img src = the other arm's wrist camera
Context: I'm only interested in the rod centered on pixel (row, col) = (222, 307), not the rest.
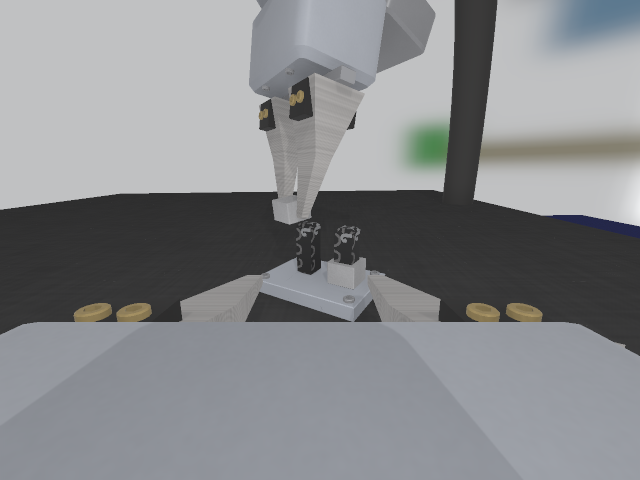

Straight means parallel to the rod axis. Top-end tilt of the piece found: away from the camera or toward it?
The top end is tilted 5° toward the camera.
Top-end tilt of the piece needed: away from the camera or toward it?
The top end needs tilting 5° away from the camera.
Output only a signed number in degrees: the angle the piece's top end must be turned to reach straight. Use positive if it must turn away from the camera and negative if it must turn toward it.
5
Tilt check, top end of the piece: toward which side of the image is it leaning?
Left
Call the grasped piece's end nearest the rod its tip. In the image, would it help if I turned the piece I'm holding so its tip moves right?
No
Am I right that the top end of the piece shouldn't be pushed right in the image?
No
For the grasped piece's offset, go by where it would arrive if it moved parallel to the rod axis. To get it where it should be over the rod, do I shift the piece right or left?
right
